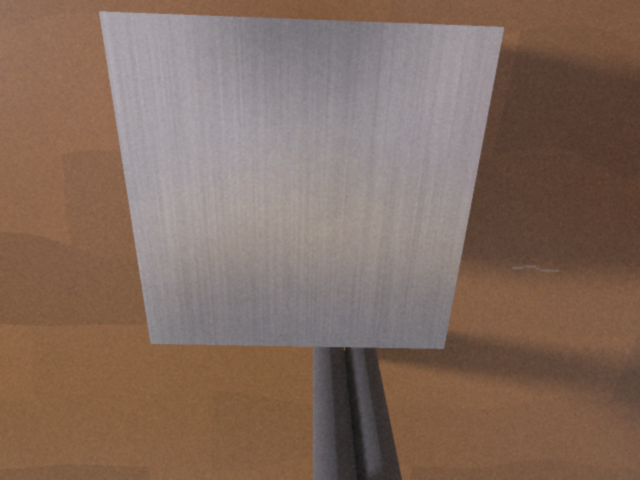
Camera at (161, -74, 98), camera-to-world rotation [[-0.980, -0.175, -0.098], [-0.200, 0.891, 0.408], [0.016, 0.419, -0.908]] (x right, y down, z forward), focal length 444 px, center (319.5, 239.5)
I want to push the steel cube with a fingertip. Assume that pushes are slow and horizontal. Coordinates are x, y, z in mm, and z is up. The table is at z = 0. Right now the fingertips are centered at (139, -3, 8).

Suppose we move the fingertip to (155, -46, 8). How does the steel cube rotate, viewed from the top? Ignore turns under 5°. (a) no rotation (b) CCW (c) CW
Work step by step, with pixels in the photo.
The push goes from (343, 353) to (312, 185).
In the photo, it goes mostly up.
The center of mass is at (303, 164). Projected to the push's height, it's at (305, 145).
The push's line passes through the center of mass.
Pushing up, through the center of mass, slides it with almost no turn.
Answer: a
